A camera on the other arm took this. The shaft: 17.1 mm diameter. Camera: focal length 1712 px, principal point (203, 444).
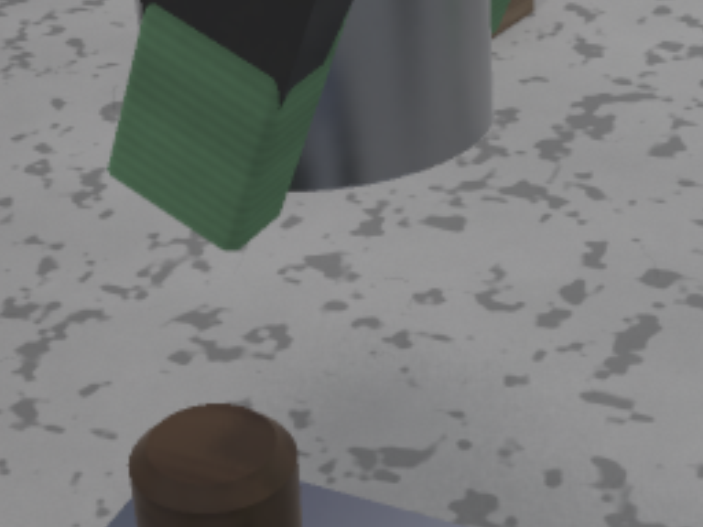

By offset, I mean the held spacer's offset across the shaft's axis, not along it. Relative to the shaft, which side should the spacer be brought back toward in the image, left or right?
Left
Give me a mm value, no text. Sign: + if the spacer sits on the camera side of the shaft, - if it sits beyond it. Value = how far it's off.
-7.5
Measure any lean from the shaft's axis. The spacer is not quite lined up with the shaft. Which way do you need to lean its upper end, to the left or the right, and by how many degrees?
To the right, 2°
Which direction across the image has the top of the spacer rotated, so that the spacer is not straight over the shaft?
Left
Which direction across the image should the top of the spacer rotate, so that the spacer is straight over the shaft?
Right
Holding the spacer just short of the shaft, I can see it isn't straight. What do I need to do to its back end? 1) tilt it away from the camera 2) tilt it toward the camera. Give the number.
2
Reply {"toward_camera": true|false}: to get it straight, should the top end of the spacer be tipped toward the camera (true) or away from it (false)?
{"toward_camera": true}
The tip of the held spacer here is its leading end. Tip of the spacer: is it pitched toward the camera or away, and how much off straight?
Toward, 8°
